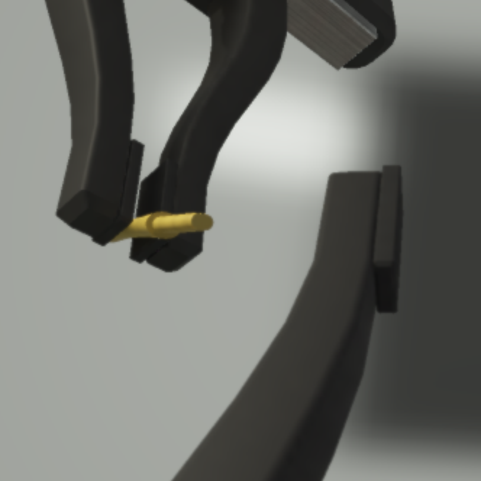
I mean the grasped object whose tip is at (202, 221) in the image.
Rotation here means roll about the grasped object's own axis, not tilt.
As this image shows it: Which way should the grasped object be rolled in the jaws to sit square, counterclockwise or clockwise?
clockwise
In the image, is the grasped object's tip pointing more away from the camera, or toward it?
toward
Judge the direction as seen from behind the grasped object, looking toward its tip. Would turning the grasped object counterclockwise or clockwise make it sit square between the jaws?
counterclockwise
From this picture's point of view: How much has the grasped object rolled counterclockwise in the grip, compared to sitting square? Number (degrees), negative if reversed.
18
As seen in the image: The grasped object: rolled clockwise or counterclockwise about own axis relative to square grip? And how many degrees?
counterclockwise, 18°
